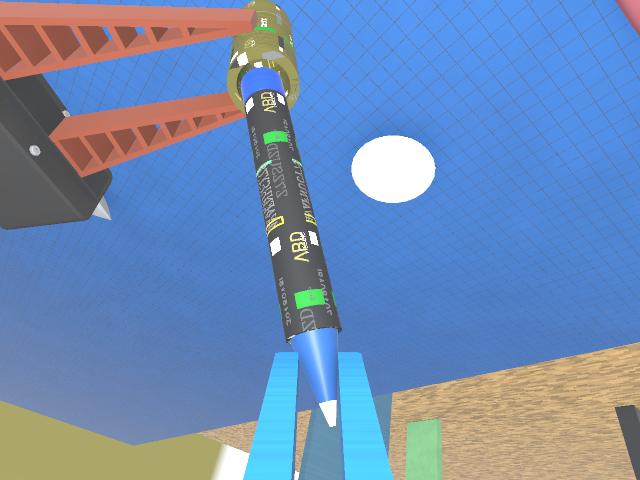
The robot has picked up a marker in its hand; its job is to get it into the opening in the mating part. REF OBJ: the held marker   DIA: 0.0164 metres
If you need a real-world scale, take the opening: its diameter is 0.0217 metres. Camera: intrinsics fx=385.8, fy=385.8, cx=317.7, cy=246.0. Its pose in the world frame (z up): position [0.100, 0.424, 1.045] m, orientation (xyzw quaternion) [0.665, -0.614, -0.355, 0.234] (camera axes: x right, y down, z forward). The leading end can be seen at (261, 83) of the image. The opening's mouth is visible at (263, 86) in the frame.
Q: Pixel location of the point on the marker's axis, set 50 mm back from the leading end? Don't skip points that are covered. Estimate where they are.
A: (282, 186)
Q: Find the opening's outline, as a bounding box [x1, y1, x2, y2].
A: [236, 58, 290, 111]
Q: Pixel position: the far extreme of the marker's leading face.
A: (260, 97)
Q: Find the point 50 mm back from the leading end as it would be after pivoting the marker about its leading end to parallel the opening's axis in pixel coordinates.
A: (260, 154)
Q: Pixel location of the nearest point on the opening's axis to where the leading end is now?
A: (263, 89)
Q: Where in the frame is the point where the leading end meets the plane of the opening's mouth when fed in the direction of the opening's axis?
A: (261, 80)
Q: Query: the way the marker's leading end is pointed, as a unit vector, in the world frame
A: [0.26, 0.38, -0.89]
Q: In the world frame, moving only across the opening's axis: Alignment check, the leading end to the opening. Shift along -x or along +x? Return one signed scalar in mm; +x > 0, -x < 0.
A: -2.4
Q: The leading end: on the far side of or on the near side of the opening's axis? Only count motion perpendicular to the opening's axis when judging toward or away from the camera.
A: near side
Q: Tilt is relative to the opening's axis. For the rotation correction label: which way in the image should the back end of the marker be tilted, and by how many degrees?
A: Left, 9°
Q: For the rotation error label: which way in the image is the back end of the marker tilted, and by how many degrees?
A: Right, 9°
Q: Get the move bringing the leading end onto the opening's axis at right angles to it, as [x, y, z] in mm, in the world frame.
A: [-2.4, -0.7, -0.1]
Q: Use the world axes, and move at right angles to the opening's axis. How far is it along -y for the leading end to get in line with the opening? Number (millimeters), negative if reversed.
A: 0.7
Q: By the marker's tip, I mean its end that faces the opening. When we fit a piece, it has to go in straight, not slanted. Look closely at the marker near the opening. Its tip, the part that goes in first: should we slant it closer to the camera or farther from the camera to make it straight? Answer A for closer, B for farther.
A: B
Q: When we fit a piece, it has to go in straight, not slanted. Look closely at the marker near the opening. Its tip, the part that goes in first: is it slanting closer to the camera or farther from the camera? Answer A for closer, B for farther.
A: A
